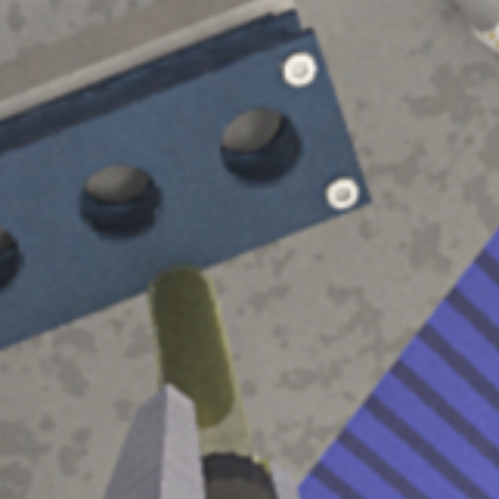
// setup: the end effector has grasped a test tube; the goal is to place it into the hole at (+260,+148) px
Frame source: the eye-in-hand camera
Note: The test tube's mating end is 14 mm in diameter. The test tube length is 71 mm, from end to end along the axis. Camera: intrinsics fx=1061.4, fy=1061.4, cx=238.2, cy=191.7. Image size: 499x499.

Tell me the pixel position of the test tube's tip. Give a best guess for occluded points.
[180, 291]
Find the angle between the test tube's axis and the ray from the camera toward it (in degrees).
29°
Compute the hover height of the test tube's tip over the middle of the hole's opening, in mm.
0.3 mm
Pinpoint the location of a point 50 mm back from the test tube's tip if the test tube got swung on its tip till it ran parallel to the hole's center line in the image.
[211, 432]
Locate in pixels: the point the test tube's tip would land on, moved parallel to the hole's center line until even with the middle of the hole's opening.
[180, 290]
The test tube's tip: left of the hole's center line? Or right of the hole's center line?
left
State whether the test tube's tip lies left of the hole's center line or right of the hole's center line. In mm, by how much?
left, 24.3 mm
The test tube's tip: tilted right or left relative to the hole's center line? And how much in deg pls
right, 1°
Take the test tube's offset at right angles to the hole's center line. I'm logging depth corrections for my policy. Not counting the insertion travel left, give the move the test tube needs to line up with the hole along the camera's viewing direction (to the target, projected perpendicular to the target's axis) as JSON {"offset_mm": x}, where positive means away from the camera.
{"offset_mm": -24.1}
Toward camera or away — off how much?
24.1 mm away from the camera.
